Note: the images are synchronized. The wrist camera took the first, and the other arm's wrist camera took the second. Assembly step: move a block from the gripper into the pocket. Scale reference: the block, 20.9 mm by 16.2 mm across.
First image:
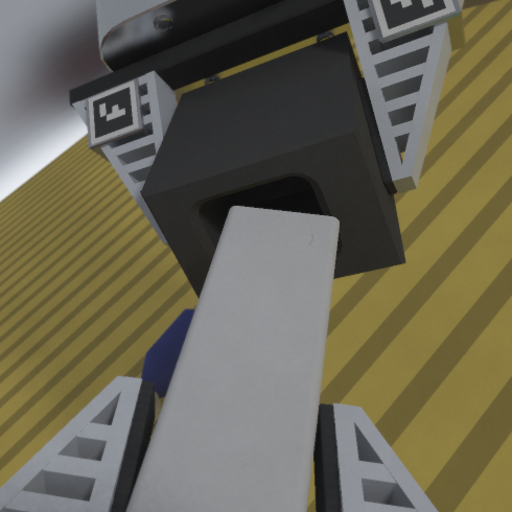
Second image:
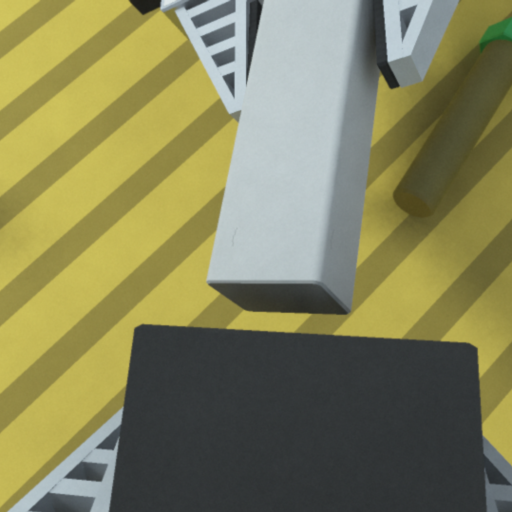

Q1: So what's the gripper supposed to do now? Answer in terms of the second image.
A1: Swing the block's back end 6° to the left, pivoting on its tip. Twist it 23° anticlockwise, as seen from its back end. Shift the block 5 mm to the right and 2 mm further from the camera. Then push it straight in.

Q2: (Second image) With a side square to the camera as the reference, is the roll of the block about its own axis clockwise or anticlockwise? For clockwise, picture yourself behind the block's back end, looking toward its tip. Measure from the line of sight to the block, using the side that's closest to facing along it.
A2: Clockwise

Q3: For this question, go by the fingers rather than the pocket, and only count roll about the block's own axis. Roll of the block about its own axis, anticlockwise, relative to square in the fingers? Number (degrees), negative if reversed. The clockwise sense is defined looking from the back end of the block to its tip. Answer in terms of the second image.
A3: +3
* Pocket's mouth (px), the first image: x=264, y=231
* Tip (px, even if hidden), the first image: x=281, y=242
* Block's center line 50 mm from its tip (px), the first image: x=232, y=462
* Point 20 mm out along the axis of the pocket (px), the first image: x=257, y=292
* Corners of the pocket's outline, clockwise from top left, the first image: x=191, y=209, x=306, y=176, x=337, y=254, x=228, y=280
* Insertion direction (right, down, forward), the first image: [0.22, -0.56, 0.80]
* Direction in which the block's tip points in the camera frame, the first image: [0.31, -0.59, 0.75]
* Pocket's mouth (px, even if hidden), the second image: x=306, y=356
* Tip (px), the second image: x=278, y=299
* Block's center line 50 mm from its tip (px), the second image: x=317, y=58
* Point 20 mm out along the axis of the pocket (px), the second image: x=311, y=245
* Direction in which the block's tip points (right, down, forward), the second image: [-0.18, 0.93, -0.31]
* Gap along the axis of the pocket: 9 mm
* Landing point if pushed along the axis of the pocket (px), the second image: x=275, y=351
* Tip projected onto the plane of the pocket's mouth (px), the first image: x=283, y=217

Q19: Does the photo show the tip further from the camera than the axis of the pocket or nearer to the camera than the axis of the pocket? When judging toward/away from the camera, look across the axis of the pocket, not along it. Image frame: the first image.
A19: Nearer

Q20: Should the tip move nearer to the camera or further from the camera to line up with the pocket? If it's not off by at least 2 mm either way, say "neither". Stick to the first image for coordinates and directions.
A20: Further
